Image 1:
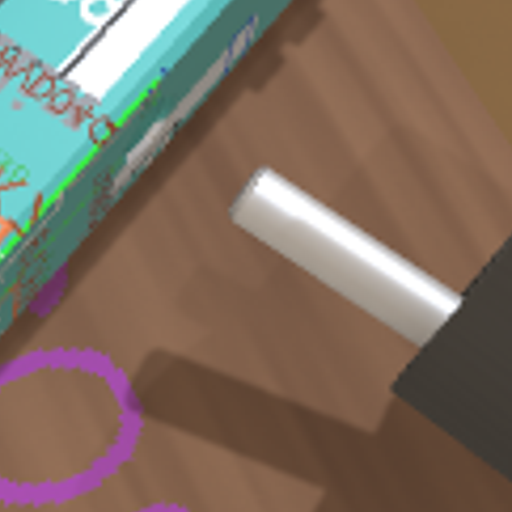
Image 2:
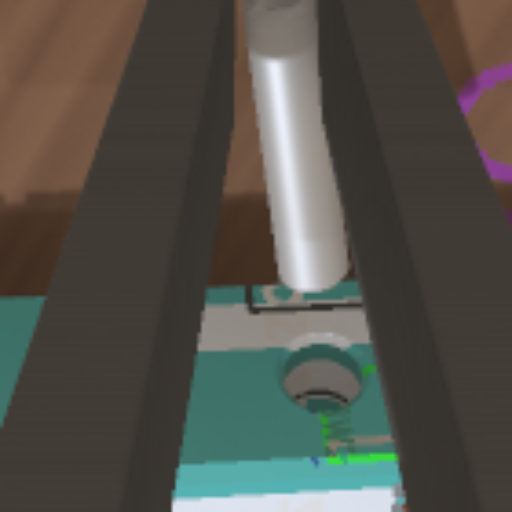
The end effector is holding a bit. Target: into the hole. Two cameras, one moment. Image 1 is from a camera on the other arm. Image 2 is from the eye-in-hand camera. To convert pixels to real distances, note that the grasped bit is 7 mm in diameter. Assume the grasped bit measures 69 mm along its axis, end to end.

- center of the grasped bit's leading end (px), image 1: x=243, y=189
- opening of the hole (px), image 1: x=148, y=128
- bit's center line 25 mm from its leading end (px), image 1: x=435, y=318
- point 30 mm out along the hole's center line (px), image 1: x=376, y=284
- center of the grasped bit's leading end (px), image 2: x=314, y=274
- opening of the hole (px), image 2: x=322, y=371
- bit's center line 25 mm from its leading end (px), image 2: x=285, y=50
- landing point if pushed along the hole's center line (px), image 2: x=311, y=360
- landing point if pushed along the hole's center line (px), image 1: x=153, y=128
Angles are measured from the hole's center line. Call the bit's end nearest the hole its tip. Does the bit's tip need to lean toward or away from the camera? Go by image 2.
It needs to lean away from the camera.
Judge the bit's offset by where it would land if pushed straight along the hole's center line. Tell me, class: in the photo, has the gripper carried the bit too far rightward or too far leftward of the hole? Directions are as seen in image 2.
It has carried it too far leftward.
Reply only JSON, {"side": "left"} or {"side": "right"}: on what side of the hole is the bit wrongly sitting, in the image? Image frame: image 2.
{"side": "left"}
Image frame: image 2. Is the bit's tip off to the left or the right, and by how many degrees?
The right, 8°
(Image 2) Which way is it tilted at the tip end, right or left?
right
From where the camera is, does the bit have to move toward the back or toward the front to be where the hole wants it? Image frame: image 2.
front
